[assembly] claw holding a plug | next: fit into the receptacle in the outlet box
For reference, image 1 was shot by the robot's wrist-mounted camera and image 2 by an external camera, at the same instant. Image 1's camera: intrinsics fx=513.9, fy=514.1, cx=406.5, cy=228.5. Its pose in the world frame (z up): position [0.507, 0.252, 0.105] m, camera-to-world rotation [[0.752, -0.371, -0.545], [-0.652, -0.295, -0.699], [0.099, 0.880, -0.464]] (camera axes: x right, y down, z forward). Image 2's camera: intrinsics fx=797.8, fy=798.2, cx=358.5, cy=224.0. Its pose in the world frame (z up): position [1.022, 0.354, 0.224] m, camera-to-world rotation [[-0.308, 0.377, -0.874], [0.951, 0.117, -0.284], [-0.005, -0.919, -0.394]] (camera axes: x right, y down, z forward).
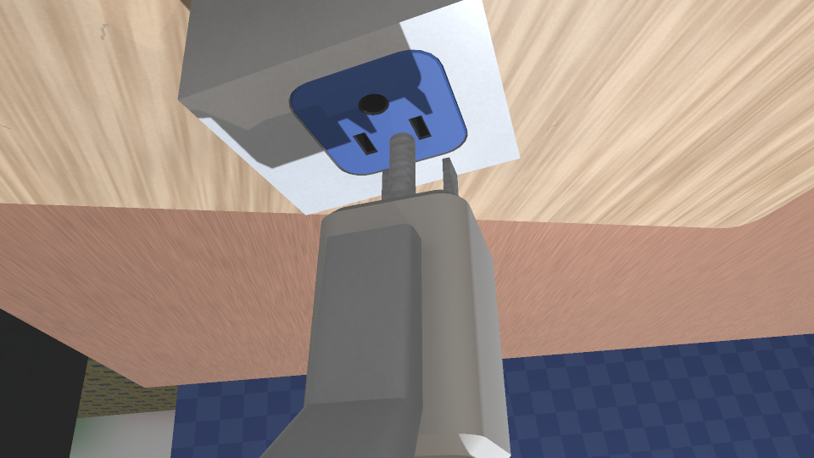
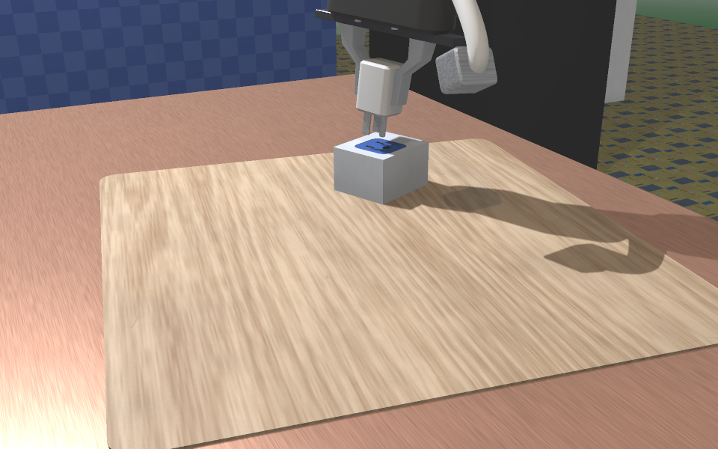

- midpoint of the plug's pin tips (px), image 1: [412, 157]
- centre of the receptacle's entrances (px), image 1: [384, 122]
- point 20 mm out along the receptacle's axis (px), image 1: [392, 204]
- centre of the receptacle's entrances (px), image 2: [380, 146]
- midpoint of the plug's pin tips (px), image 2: [376, 134]
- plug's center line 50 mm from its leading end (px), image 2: [383, 69]
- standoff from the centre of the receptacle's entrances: 10.2 mm
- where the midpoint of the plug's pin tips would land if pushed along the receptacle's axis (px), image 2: [376, 147]
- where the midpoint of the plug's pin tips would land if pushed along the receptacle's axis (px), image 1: [407, 116]
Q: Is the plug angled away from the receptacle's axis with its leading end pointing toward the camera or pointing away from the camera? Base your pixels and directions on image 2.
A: toward
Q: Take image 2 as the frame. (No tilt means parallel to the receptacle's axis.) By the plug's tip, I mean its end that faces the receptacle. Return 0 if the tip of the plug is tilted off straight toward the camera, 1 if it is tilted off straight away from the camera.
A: 0
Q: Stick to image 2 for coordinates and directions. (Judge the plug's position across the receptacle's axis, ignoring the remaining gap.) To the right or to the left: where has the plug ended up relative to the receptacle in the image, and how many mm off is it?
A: To the left, 3.4 mm
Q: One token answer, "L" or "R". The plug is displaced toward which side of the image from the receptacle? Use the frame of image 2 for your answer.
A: L
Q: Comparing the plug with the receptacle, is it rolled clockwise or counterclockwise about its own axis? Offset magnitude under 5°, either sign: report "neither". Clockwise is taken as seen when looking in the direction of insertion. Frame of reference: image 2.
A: neither
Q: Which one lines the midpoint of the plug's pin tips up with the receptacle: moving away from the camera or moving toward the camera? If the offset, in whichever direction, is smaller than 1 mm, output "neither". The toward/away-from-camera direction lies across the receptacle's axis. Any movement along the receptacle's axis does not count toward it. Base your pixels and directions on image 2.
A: away
